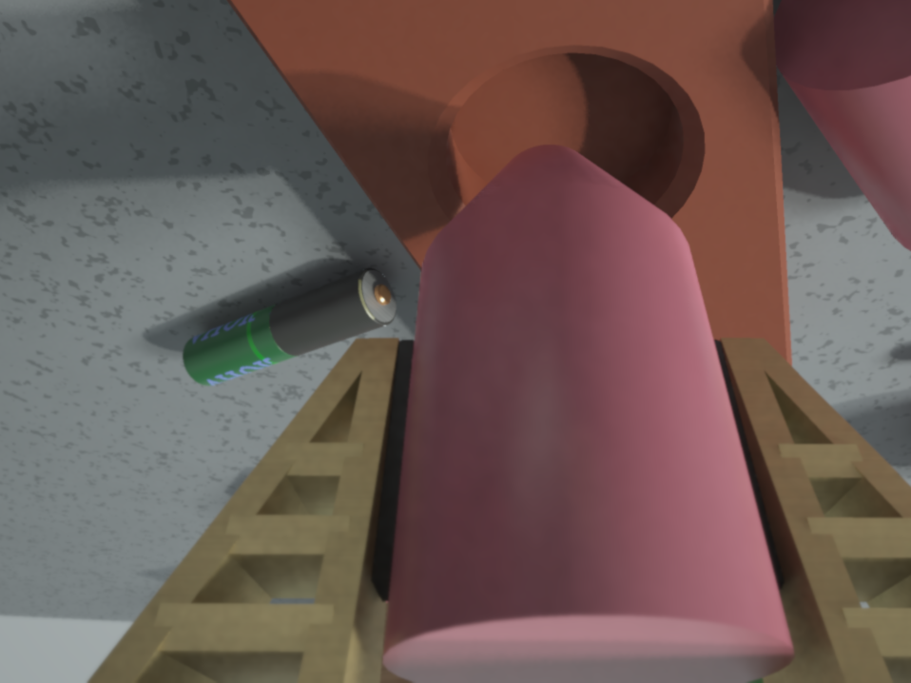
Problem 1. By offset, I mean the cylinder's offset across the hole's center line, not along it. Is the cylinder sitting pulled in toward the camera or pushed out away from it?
Pulled in toward the camera, 1.5 mm.

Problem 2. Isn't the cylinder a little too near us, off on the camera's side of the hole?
Yes

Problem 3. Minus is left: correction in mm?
2.0 mm
